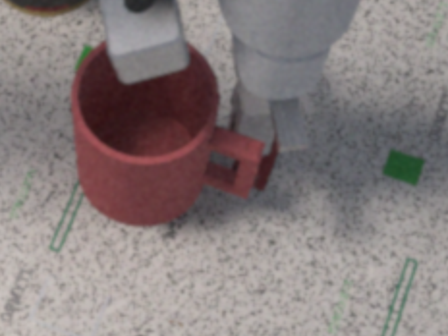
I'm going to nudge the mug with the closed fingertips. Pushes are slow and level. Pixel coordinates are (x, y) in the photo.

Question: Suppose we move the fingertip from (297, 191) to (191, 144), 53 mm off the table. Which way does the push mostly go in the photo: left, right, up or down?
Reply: left

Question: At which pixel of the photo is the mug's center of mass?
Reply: (153, 143)

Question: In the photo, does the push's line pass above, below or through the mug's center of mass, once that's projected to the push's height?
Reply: Through it

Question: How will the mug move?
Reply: It slides along with almost no turn.
